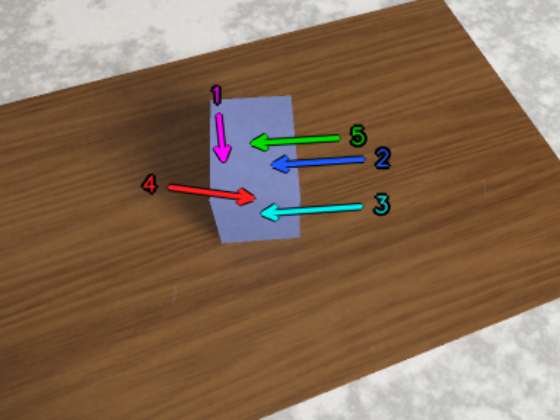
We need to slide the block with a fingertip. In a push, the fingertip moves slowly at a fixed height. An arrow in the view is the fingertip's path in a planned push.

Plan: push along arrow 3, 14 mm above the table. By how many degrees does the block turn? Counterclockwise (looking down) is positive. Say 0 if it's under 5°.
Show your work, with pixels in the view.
The push goes from (360, 206) to (264, 213).
In the view, it goes mostly left.
The center of mass is at (256, 170). Projected to the push's height, it's at (257, 178).
The push's line passes below the center of mass.
Pushing left, below the center of mass, turns it clockwise.
Answer: -42
